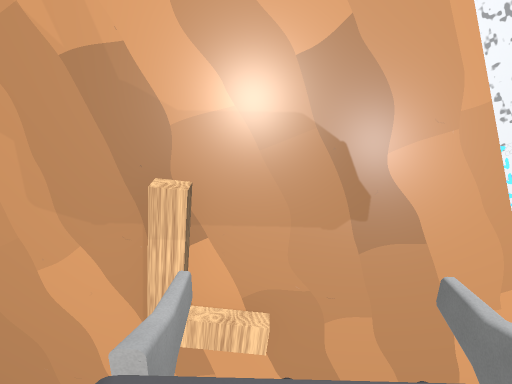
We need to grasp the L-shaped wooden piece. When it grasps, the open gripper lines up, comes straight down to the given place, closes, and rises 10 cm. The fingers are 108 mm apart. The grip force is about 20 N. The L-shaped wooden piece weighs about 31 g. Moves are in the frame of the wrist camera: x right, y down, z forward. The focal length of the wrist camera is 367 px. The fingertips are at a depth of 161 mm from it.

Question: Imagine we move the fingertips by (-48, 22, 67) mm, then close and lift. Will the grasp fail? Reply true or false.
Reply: false

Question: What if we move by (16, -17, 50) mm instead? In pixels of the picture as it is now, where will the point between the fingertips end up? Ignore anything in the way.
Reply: (329, 236)

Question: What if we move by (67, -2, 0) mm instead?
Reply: (466, 283)

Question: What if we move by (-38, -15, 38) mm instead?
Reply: (234, 242)

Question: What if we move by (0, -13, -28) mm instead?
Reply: (326, 271)

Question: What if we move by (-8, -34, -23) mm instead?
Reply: (303, 215)

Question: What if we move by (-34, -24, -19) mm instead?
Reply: (234, 240)

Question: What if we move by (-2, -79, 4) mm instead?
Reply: (309, 109)

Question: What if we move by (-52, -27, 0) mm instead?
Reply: (197, 226)
